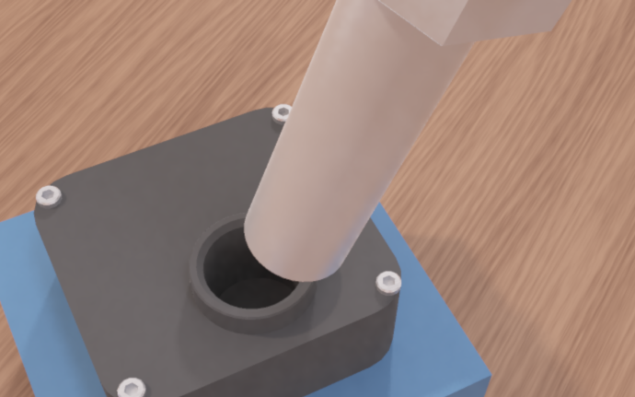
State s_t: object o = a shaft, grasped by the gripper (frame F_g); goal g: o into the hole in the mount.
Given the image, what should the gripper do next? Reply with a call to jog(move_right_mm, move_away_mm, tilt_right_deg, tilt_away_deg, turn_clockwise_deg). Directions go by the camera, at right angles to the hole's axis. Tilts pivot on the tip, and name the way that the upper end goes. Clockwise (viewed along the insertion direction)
jog(-9.9, 9.7, -17, 1, 0)
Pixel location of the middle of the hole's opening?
(253, 262)
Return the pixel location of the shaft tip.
(296, 235)
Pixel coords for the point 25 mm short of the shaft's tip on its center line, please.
(333, 162)
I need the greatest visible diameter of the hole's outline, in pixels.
101
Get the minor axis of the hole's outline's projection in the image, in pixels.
83
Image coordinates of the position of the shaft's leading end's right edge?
(346, 241)
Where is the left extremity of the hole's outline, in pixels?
(202, 265)
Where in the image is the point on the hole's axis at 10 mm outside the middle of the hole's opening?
(250, 238)
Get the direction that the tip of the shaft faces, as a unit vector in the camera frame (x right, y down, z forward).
[-0.33, 0.52, 0.79]
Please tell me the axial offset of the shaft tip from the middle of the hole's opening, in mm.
24
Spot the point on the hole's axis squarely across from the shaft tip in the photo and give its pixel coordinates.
(247, 201)
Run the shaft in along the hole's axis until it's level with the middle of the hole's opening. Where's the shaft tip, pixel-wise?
(297, 295)
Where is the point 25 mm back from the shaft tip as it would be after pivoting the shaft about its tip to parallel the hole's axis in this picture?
(294, 159)
